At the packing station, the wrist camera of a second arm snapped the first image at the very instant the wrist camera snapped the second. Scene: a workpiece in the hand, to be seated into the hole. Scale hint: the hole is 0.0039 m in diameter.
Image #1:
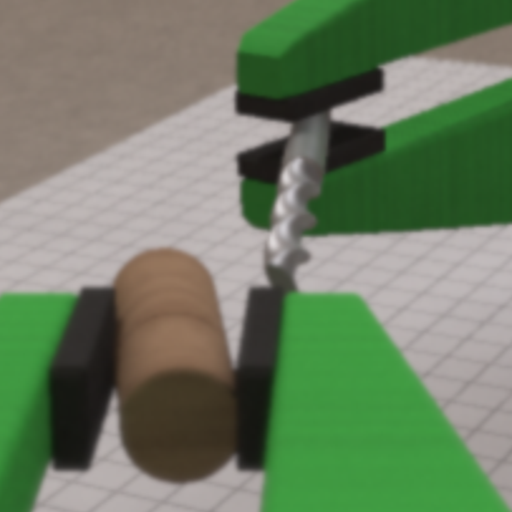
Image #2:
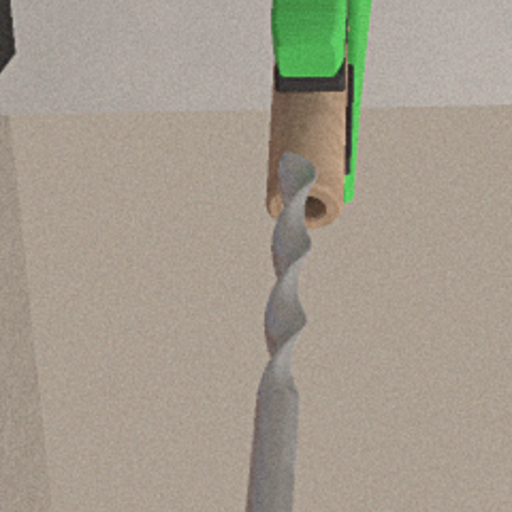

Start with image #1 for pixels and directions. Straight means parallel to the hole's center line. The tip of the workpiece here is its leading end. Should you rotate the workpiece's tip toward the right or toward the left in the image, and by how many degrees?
Toward the right, 9°
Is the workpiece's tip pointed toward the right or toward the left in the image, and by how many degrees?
Toward the left, 9°
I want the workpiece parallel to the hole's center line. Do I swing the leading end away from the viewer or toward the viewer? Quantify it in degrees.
Away, 2°
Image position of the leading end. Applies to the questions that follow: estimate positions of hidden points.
(282,282)
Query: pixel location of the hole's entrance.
(162,296)
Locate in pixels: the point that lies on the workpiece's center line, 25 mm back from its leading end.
(299,189)
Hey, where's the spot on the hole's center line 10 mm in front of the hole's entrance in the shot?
(156,253)
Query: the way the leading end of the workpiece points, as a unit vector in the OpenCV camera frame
[-0.02, 0.23, -0.97]
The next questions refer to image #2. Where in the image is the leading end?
(299,162)
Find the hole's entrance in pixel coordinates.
(304,208)
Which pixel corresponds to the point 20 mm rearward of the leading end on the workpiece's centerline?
(285,320)
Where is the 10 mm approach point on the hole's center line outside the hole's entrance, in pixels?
(300,293)
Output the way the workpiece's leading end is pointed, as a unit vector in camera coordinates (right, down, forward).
[0.01, -0.76, 0.65]
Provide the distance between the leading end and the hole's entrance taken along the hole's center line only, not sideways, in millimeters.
1 mm
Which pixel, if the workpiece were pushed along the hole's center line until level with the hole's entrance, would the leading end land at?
(299,152)
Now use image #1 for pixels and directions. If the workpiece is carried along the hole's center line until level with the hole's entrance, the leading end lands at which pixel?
(284,288)
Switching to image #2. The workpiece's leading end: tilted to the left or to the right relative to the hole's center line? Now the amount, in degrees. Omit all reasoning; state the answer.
Right, 2°
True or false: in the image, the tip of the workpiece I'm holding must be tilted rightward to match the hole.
False
